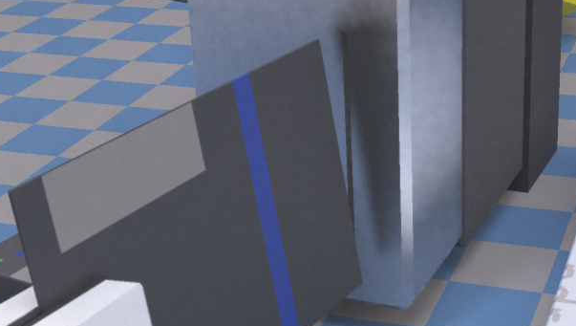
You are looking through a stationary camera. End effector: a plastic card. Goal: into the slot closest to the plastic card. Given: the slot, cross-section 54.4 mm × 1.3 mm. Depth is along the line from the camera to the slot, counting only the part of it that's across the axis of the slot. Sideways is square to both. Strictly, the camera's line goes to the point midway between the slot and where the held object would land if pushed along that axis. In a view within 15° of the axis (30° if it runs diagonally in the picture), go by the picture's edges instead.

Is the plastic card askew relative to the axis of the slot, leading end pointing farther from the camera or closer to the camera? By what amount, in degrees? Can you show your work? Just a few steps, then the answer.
Leading end at (340, 164)
50 mm back along its center line: (196, 261)
If it were straight, that would be at (225, 272)
The difference has a component of 15.0 px farther from the camera
At about 4.38 px/mm, that's 15.0 / 4.38 = 3.4 mm
Its rear end leans asin(3.4 / 50) = 4° that way, so its leading end points closer to the camera
Final answer: Closer, 4°
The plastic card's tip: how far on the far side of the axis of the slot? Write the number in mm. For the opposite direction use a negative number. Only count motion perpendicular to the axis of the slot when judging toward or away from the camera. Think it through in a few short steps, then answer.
Leading end at (340, 164), slot at (349, 155)
Gap along the axis ≈ 4.9 mm
Pushed straight in, it lands at (349, 155)
Its miss has a component of 0.4 px closer to the camera
Scale that way ≈ 3.97 px/mm
Offset = 0.4 / 3.97 = 0.1 mm
Final answer: -0.1
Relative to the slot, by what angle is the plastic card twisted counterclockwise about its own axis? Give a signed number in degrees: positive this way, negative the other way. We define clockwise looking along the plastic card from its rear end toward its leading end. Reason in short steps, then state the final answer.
Across its leading end, its midline runs from (319, 45) to (360, 276)
Matched to the slot, that would run from (336, 45) to (343, 273)
So it's rolled about 9° counterclockwise
Final answer: 9
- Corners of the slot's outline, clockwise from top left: (341, 36), (347, 37), (356, 265), (350, 264)
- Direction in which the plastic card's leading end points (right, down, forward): [0.49, -0.34, 0.80]
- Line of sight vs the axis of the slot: 33°
